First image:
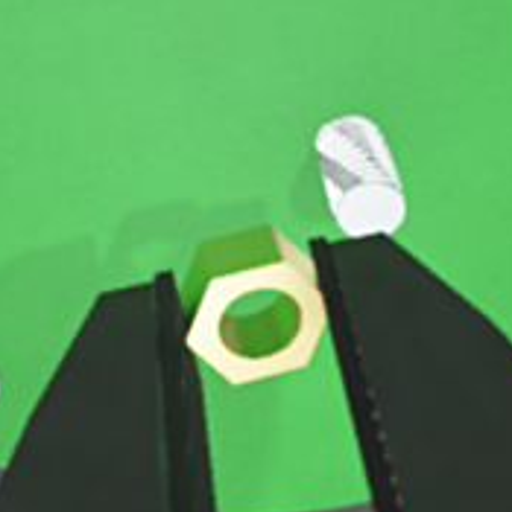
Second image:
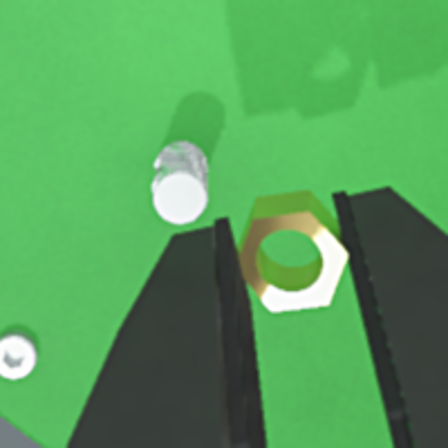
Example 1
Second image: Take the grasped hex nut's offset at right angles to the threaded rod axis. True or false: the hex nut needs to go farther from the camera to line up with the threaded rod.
False

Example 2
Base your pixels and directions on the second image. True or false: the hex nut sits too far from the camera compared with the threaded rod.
True

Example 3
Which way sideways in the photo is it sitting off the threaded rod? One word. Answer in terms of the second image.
right

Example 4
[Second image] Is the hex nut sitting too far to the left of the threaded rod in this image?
No

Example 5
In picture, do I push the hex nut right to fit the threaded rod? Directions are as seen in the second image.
No

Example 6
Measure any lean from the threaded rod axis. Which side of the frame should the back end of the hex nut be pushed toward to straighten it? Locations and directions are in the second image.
Right

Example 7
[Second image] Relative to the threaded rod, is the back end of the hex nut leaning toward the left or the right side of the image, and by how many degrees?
Toward the left side, 6 degrees
